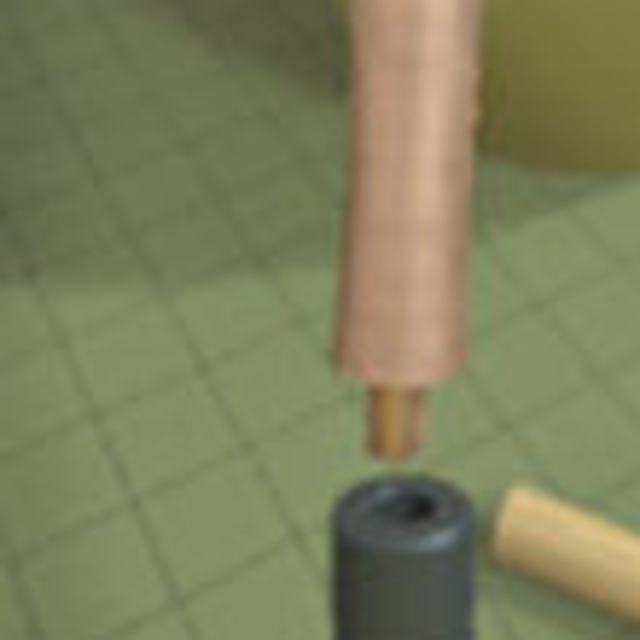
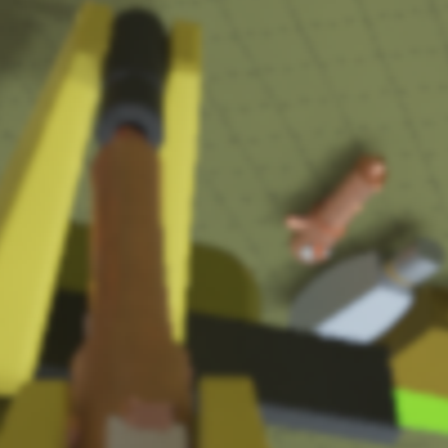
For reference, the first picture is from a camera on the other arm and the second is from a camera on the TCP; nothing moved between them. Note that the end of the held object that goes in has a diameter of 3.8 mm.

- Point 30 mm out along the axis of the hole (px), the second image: (119, 313)
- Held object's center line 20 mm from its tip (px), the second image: (128, 251)
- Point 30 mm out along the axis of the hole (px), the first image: (402, 45)
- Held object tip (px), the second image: (126, 139)

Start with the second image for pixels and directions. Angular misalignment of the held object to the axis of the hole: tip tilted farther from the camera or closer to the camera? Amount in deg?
0 deg
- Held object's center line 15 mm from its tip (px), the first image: (405, 223)
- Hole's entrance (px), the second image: (130, 136)
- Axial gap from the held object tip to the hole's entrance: 3.0 mm

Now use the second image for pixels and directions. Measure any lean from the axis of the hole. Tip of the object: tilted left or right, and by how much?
Left by 3°

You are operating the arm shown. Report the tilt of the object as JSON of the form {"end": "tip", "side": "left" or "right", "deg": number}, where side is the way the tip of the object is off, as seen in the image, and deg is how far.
{"end": "tip", "side": "left", "deg": 3}
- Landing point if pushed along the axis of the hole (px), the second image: (127, 125)
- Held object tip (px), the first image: (393, 448)

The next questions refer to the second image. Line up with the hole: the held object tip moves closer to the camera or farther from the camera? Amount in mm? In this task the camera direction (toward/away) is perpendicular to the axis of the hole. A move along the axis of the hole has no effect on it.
1.5 mm farther
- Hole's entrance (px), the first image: (402, 505)
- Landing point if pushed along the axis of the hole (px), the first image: (393, 494)

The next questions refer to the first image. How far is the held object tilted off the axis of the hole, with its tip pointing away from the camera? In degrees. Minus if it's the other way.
-1

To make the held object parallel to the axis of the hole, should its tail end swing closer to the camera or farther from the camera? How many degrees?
1 deg closer
